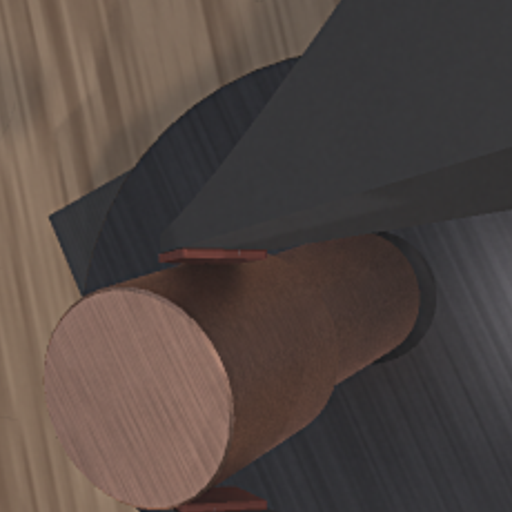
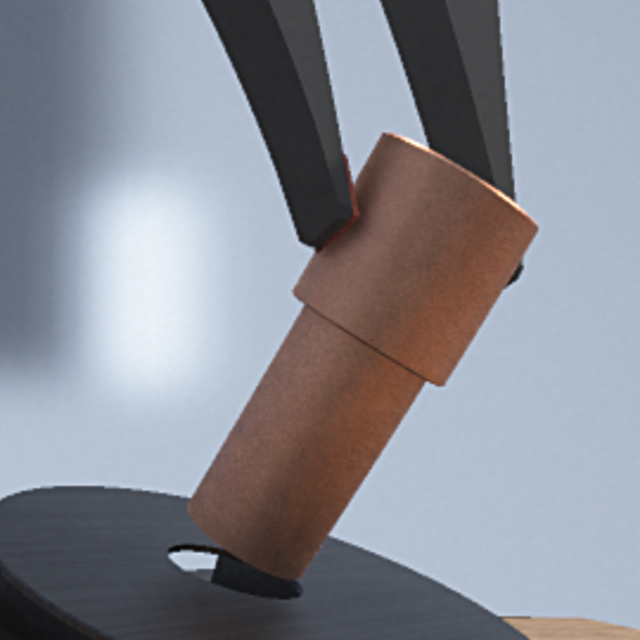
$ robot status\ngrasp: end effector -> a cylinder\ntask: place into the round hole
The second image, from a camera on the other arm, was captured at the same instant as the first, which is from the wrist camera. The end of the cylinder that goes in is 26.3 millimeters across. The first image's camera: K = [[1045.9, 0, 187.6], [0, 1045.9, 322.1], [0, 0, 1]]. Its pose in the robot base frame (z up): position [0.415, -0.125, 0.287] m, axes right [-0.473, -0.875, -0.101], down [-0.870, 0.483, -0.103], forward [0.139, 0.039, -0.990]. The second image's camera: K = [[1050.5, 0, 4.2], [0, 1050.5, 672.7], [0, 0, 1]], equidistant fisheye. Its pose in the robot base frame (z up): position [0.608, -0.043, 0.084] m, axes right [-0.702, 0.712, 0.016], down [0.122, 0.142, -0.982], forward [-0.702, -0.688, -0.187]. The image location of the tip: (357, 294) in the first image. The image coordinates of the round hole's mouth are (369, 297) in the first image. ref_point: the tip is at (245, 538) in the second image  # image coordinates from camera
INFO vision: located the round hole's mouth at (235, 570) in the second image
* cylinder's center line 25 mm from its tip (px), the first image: (303, 320)
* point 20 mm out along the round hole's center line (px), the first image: (347, 297)
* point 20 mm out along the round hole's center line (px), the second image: (264, 474)
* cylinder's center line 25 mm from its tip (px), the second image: (311, 431)
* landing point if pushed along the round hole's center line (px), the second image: (235, 571)
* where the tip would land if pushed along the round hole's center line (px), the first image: (364, 294)
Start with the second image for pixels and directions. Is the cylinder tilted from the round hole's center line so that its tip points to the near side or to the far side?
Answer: far side
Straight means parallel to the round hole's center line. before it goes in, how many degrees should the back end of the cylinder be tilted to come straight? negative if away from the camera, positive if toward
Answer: -4°
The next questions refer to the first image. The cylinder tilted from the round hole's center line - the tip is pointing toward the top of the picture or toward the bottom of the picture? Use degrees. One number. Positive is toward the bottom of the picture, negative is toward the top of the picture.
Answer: -11
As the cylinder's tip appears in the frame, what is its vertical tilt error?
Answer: Tip tilted up
